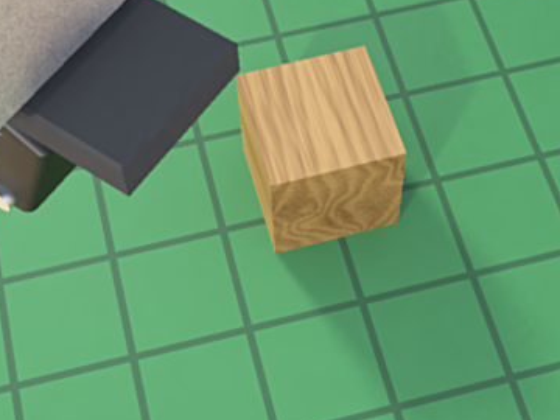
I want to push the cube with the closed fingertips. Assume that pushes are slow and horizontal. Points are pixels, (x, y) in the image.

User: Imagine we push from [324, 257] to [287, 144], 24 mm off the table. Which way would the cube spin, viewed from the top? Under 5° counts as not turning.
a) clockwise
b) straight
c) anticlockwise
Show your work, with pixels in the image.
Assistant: In the image, it goes mostly up.
The center of mass is at [319, 151]. Projected to the push's height, it's at [319, 140].
The push's line passes left of the center of mass.
Pushing up, left of the center of mass, turns it clockwise.
Answer: a
